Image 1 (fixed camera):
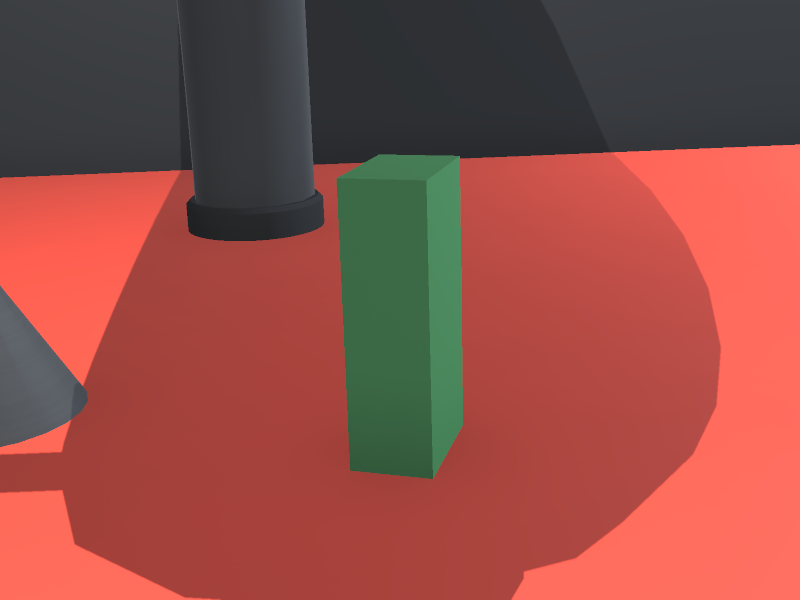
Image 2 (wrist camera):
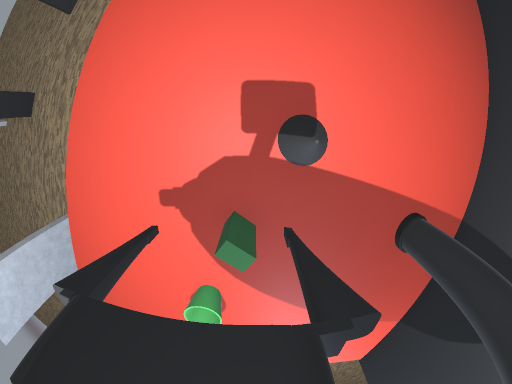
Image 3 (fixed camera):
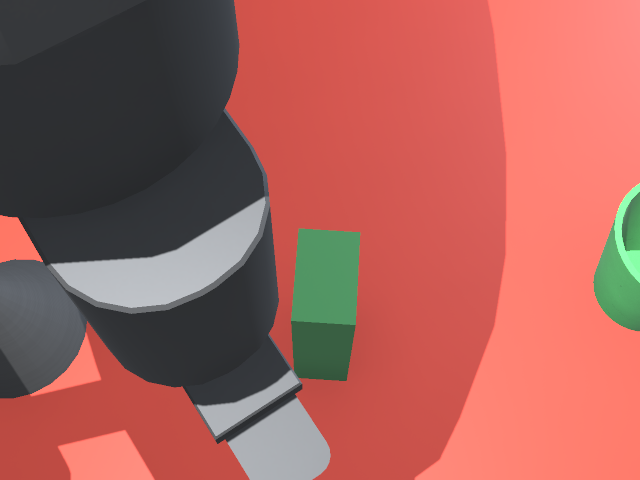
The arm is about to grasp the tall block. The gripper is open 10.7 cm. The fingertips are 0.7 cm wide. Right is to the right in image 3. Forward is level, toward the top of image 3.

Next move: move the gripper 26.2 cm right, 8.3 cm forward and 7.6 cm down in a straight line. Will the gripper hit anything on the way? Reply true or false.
false
